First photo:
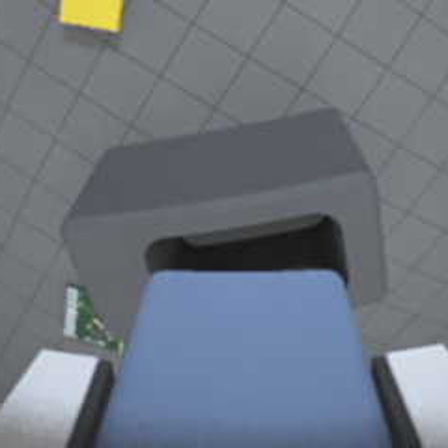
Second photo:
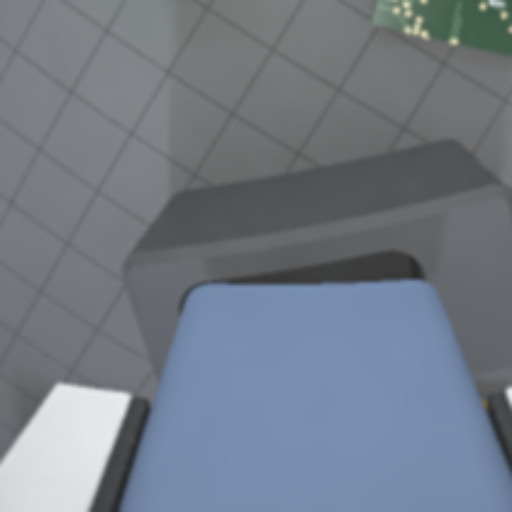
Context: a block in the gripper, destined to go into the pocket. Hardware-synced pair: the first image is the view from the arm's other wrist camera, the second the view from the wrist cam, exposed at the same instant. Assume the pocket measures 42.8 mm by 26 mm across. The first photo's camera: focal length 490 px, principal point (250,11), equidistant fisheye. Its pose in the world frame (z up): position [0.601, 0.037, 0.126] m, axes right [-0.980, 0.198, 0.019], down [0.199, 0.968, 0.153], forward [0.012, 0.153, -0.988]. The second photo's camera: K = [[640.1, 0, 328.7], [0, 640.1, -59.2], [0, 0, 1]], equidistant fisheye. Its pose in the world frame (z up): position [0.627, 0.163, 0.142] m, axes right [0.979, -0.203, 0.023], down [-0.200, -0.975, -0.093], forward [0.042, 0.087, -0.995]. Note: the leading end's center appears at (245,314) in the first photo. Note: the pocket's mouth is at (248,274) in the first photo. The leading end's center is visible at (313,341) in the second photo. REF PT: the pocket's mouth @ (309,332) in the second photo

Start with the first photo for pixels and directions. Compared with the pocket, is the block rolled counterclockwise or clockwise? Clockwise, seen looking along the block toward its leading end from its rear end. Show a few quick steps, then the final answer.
Across its leading end, its midline runs from (152,311) to (338,310)
Matched to the pocket, that would run from (156,323) to (338,297)
So it's rolled about 11° clockwise
Final answer: Clockwise
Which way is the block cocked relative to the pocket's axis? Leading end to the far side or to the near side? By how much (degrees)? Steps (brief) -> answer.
Leading end at (245,314)
30 mm back along its center line: (244,424)
If it were straight, that would be at (247,432)
The difference has a component of 8.0 px to the near side
At about 3.05 px/mm, that's 8.0 / 3.05 = 2.6 mm
Its rear end leans asin(2.6 / 30) = 5° that way, so its leading end points to the far side
Final answer: 5° to the far side
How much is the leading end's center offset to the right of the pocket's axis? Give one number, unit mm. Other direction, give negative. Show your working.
Leading end at (245,314), pocket at (248,274)
Gap along the axis ≈ 9.2 mm
Pushed straight in, it lands at (245,286)
Its miss has a component of 3.8 px left
Scale that way ≈ 4.61 px/mm
Offset = 3.8 / 4.61 = 0.8 mm
Final answer: -0.8
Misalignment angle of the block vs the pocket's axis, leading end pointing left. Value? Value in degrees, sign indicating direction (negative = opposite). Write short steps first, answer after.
Leading end at (245,314)
30 mm back along its center line: (244,424)
If it were straight, that would be at (247,432)
The difference has a component of 3.0 px left
At about 6.44 px/mm, that's 3.0 / 6.44 = 0.5 mm
Its rear end leans asin(0.5 / 30) = 1° that way, so its leading end points right
Final answer: -1
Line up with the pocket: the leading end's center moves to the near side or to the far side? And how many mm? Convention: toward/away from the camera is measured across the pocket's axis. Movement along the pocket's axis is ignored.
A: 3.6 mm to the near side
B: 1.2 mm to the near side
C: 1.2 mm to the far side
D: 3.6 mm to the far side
A
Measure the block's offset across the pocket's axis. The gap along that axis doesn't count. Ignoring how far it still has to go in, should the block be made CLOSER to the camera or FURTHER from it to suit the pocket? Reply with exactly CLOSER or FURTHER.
CLOSER
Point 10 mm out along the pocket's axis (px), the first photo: (249,304)
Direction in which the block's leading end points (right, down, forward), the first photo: [0.00, -0.07, 1.00]
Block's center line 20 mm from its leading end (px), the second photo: (316,422)
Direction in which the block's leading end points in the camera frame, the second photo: [-0.04, 0.01, 1.00]
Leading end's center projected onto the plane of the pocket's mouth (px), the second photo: (313,315)
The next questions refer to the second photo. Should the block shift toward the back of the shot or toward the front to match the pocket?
Toward the back
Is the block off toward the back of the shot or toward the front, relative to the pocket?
Toward the front
